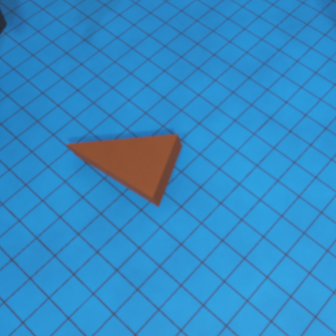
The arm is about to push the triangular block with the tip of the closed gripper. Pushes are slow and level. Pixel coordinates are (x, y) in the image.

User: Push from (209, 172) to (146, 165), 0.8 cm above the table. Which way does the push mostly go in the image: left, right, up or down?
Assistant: left

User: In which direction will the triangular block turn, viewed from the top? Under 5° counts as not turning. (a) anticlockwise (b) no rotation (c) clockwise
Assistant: b
